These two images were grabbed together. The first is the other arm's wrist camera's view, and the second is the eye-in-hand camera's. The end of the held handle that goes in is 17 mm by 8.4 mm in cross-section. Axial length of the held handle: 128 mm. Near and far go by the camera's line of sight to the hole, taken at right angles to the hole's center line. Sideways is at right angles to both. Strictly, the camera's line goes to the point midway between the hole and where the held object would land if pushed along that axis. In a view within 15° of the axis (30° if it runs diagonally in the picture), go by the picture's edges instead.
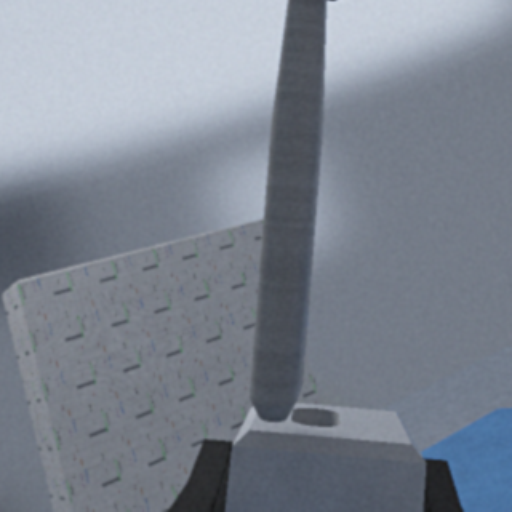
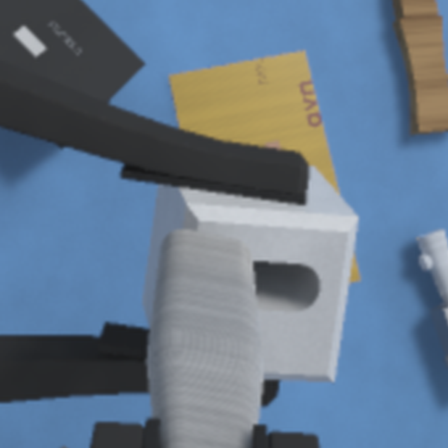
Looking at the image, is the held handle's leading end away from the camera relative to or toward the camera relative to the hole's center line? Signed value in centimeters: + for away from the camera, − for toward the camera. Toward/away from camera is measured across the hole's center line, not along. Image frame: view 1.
-1.5
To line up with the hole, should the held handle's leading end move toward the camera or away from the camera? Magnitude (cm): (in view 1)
away, 1.5 cm
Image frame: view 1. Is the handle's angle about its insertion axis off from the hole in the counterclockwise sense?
No.
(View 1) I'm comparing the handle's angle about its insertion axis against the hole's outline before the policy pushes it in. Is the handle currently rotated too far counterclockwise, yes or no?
No.
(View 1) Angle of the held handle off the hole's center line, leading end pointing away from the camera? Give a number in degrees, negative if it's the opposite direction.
+10
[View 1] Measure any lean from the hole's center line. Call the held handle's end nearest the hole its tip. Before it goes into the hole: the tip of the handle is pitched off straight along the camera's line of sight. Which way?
Away from the lens
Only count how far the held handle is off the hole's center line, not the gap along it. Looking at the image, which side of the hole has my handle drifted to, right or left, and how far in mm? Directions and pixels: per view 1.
Left, 8 mm
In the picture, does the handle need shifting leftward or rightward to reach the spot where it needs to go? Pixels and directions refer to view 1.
It needs shifting rightward.
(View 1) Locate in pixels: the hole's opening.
x=315, y=416
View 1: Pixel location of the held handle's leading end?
x=275, y=411
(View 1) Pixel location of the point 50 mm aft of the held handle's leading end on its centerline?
x=297, y=129
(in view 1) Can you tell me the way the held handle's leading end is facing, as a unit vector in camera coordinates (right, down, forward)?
[-0.08, 1.00, 0.00]
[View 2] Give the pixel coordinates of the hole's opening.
x=274, y=286
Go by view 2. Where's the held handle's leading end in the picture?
x=205, y=248
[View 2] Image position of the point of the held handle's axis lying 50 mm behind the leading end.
x=205, y=362
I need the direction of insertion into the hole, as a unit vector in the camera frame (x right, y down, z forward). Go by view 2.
[-0.18, -0.08, 0.98]
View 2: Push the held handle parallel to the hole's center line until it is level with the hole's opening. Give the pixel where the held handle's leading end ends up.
x=203, y=242
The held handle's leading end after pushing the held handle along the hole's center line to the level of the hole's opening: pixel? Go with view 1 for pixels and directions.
x=273, y=430
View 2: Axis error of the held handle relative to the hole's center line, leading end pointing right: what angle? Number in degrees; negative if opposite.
+8
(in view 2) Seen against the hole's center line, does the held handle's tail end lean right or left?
left
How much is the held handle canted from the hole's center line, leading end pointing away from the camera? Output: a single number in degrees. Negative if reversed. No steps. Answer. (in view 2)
+6
